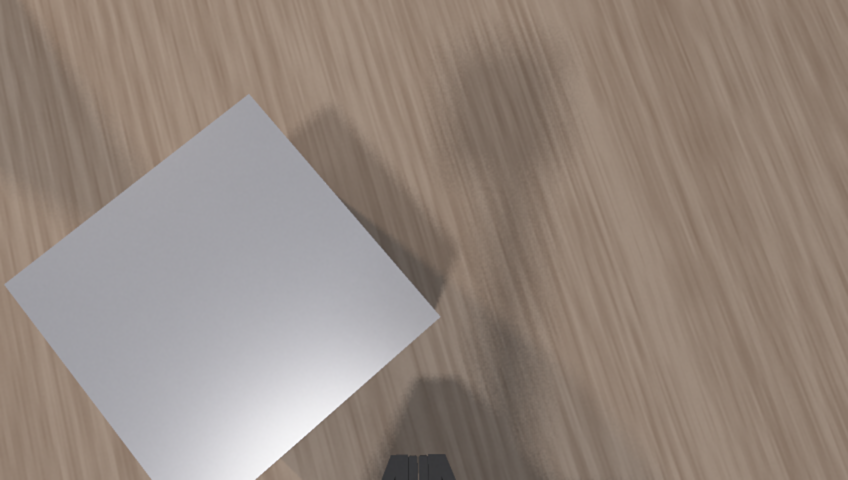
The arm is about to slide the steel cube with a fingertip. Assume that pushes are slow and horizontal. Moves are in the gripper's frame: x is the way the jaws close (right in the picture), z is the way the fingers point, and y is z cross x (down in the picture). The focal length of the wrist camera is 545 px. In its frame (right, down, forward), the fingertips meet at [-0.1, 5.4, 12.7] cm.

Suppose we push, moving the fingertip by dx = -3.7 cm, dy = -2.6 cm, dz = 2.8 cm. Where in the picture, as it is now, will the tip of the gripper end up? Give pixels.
[263, 308]

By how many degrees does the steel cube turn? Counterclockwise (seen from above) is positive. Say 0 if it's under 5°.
0
